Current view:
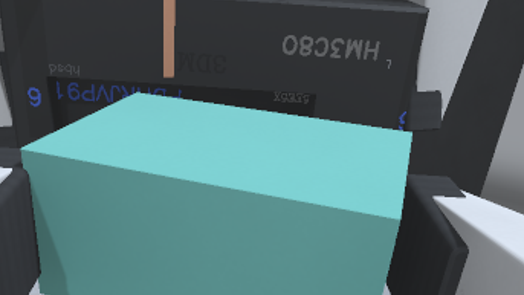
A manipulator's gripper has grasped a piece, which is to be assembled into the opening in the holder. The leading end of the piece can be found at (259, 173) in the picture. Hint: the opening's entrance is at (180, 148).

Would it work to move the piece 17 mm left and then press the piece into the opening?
Not yet. Tilt the piece's back end 17° right, pivoting on its leading end. Then make that move, and slide it straight in.

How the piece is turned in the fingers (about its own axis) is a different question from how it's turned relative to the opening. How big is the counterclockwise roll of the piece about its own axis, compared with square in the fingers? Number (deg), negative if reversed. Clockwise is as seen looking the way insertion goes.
0
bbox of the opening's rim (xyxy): [46, 76, 316, 213]
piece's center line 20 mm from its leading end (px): (227, 214)
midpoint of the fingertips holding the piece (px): (221, 214)
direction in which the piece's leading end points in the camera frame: [0.33, -0.46, 0.83]
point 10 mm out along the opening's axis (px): (175, 165)
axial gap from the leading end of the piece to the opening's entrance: 11 mm
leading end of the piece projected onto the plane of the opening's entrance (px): (258, 155)
